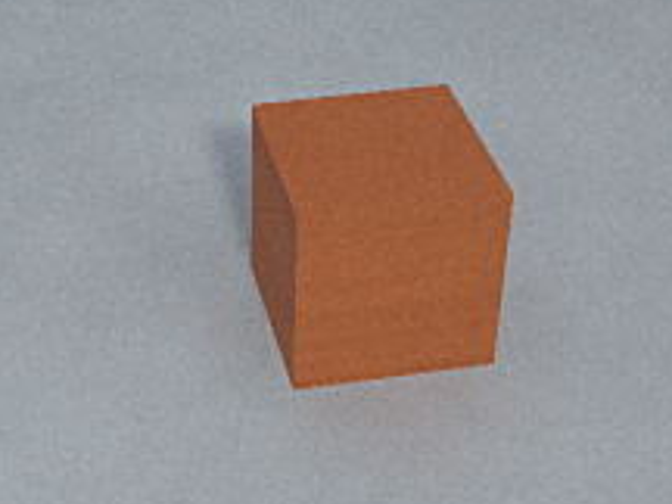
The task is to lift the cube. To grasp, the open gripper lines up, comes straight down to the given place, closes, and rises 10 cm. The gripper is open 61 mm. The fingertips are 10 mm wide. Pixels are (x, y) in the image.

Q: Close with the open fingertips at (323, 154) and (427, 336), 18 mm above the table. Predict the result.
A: It's held firmly, and lifts cleanly.
